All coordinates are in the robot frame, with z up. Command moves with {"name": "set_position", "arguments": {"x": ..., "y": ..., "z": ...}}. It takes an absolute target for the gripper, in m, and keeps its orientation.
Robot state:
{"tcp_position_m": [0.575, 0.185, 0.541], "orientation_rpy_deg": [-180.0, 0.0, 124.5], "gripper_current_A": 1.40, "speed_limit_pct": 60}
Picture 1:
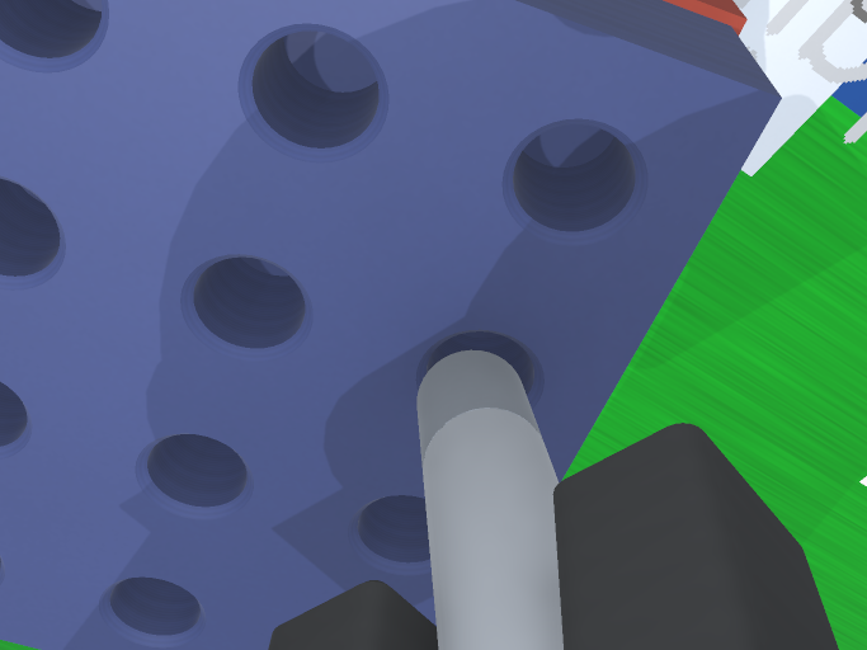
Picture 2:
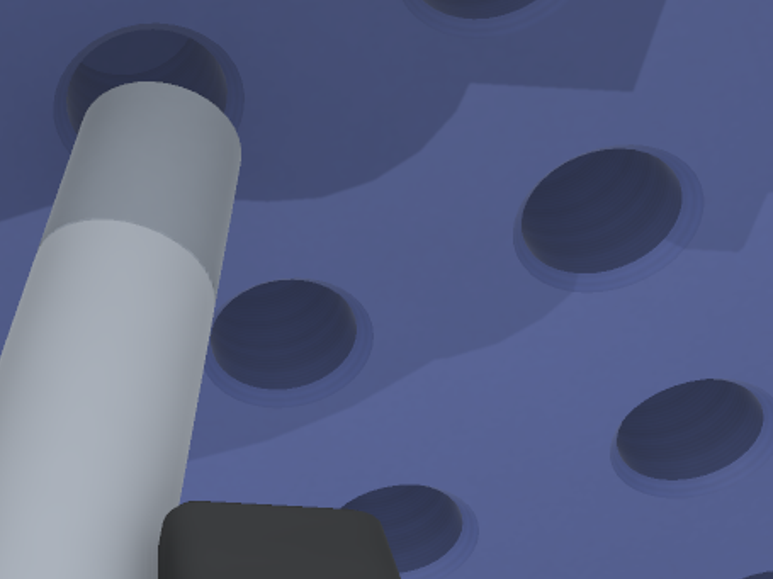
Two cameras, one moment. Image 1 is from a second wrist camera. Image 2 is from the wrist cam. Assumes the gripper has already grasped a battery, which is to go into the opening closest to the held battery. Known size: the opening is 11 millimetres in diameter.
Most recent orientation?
[-180.0, 0.0, 124.5]
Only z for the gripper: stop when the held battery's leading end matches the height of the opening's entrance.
{"name": "set_position", "arguments": {"x": 0.575, "y": 0.185, "z": 0.538}}
